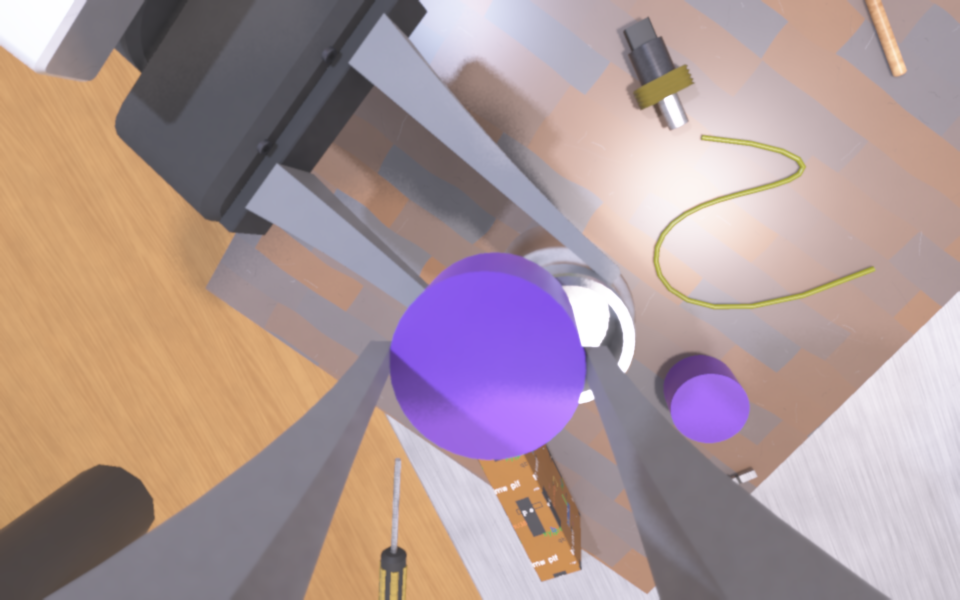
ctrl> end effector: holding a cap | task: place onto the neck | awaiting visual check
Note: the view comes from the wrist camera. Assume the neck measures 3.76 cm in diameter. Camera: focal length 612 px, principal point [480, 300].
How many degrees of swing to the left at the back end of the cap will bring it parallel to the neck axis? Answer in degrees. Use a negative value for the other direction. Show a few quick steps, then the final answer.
Leading end at [495, 332]
30 mm back along its center line: [486, 367]
If it were straight, that would be at [489, 365]
The difference has a component of 3.0 px to the left
At about 4.45 px/mm, that's 3.0 / 4.45 = 0.7 mm
Its back end leans asin(0.7 / 30) = 1° that way, so its leading end points to the right
=> -1

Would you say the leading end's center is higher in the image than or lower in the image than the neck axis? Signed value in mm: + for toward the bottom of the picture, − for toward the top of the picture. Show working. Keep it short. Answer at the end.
Leading end at [495, 332], neck at [566, 341]
Gap along the axis ≈ 1.3 mm
Pushed straight on, it lands at [495, 331]
Its miss has a component of 8.8 px toward the top of the picture
Scale that way ≈ 3.54 px/mm
Offset = 8.8 / 3.54 = 2.5 mm
=> -2.5

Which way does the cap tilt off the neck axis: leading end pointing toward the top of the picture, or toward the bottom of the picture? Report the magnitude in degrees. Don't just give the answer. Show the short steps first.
Leading end at [495, 332]
30 mm back along its center line: [486, 367]
If it were straight, that would be at [489, 365]
The difference has a component of 1.8 px toward the bottom of the picture
At about 4.28 px/mm, that's 1.8 / 4.28 = 0.4 mm
Its back end leans asin(0.4 / 30) = 1° that way, so its leading end points toward the top of the picture
=> up, 1°

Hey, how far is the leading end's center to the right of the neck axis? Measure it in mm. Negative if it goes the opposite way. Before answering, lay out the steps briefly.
Leading end at [495, 332], neck at [566, 341]
Gap along the axis ≈ 1.3 mm
Pushed straight on, it lands at [495, 331]
Its miss has a component of 71.4 px to the left
Scale that way ≈ 3.67 px/mm
Offset = 71.4 / 3.67 = 19.5 mm
=> -19.5

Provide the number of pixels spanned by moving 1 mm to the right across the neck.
3.7

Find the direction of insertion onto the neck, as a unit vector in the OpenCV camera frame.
[0.07, -0.20, 0.98]

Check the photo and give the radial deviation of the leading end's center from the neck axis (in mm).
19.6 mm
